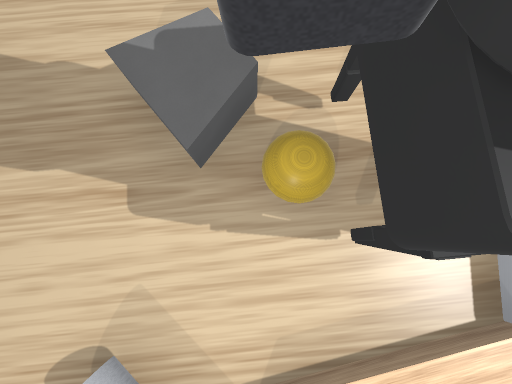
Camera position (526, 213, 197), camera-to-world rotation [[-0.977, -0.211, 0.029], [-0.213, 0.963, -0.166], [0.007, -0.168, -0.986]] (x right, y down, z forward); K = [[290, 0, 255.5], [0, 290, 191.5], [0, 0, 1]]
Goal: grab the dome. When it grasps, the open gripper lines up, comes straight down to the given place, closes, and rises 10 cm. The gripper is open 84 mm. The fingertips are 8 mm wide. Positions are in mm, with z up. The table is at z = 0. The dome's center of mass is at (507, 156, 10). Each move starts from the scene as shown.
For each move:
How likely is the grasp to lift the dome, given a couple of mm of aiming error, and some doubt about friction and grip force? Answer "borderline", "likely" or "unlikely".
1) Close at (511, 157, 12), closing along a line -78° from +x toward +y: borderline
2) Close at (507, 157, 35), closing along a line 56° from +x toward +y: unlikely
